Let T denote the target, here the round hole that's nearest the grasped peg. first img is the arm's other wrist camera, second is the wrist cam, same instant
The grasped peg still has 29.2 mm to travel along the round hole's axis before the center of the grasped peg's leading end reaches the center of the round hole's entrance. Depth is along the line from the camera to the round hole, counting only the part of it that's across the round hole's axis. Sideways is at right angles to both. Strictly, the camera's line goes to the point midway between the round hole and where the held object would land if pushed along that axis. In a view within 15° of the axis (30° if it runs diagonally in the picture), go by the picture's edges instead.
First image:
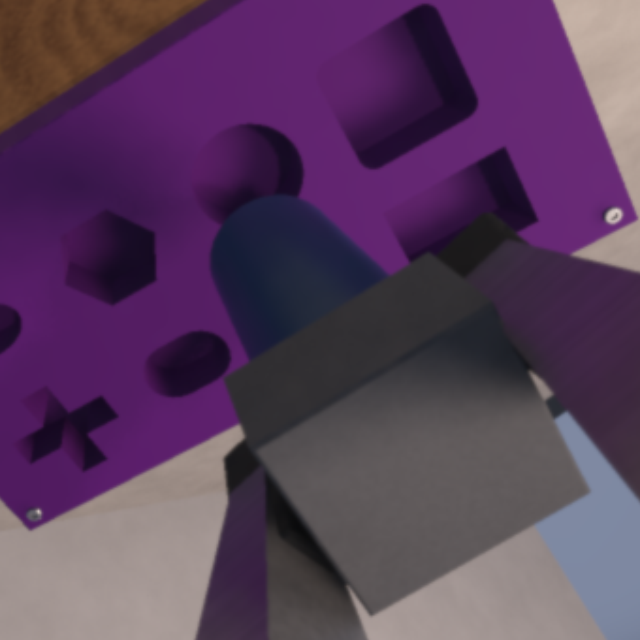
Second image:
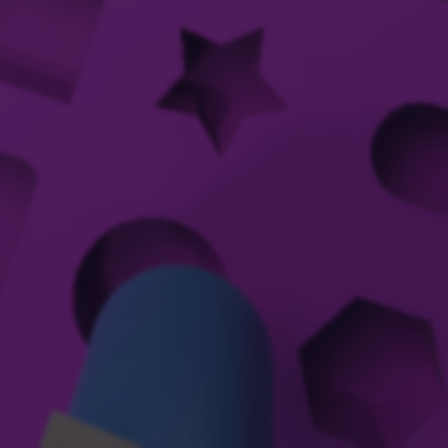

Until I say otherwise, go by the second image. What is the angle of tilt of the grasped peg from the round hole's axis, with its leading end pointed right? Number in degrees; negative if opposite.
6.4
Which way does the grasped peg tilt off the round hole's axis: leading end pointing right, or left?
Right
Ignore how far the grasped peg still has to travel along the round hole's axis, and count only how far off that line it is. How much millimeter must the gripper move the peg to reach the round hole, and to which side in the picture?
4.1 mm to the left
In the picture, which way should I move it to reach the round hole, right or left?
left
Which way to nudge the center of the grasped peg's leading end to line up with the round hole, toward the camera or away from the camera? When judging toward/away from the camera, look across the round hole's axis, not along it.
Away
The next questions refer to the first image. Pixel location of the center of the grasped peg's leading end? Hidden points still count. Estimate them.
(274, 258)
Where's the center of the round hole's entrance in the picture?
(247, 178)
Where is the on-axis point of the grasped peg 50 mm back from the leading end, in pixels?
(377, 401)
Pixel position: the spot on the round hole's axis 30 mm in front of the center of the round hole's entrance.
(271, 232)
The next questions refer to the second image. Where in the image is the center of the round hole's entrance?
(151, 298)
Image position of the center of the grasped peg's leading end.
(181, 359)
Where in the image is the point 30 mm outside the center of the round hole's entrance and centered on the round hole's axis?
(153, 396)
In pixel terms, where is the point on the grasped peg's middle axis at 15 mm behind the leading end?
(172, 418)
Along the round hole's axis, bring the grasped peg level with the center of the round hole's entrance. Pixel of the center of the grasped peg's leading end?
(175, 269)
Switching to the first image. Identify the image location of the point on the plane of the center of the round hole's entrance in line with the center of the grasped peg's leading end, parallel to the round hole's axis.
(250, 202)
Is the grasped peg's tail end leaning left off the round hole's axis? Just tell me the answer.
No
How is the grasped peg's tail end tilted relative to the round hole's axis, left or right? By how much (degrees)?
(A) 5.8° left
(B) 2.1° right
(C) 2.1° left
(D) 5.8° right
D
